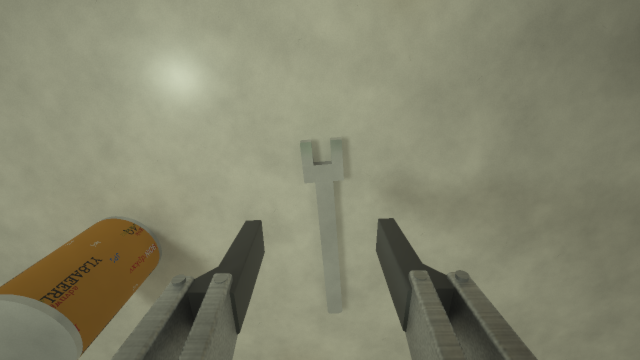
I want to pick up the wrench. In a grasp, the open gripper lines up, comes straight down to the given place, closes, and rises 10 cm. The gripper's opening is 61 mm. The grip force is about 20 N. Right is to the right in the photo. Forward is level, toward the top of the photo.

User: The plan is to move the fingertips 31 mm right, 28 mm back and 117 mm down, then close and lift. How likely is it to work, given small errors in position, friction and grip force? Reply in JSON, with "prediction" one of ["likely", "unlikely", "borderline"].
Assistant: {"prediction": "unlikely"}

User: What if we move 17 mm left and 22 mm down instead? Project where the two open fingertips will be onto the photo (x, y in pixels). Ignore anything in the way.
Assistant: [242, 216] and [341, 215]

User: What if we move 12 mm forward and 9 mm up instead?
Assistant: [257, 225] and [381, 224]

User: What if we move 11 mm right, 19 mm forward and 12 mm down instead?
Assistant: [284, 194] and [395, 193]

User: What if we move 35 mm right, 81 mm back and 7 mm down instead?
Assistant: [327, 333] and [417, 332]
